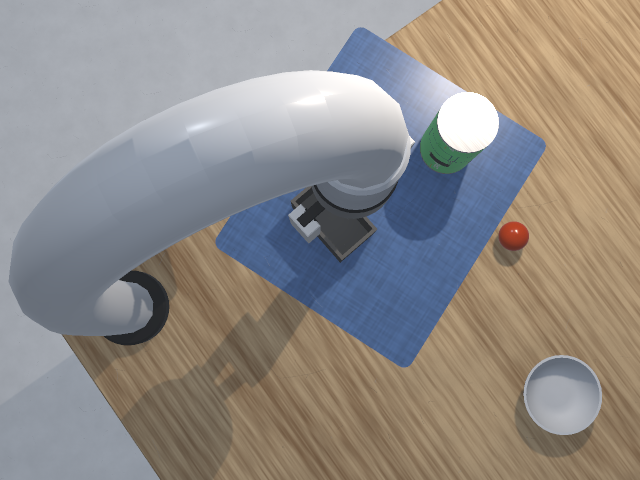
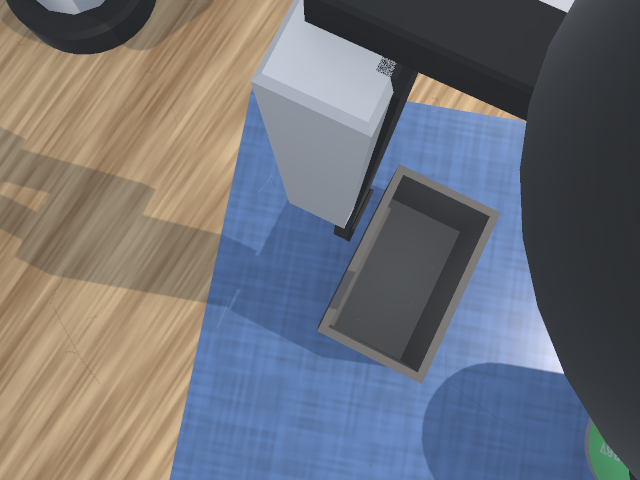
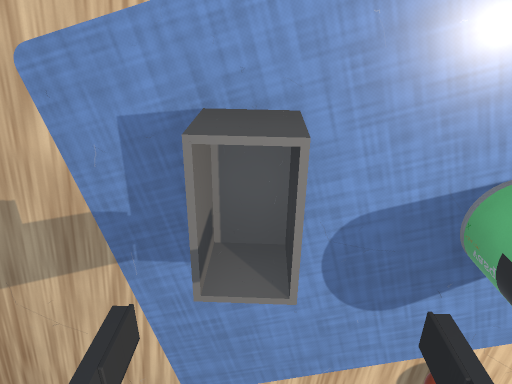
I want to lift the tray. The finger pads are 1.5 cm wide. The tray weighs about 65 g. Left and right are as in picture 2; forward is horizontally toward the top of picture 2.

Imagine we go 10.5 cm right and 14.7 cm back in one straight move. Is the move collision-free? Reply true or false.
false
